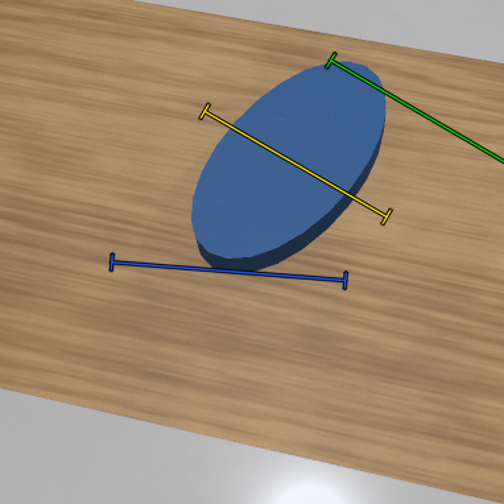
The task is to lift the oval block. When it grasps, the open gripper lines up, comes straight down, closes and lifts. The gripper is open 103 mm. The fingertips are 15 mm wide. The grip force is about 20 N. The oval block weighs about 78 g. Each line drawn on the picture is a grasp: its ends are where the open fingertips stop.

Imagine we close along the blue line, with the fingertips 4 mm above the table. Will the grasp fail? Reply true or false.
true
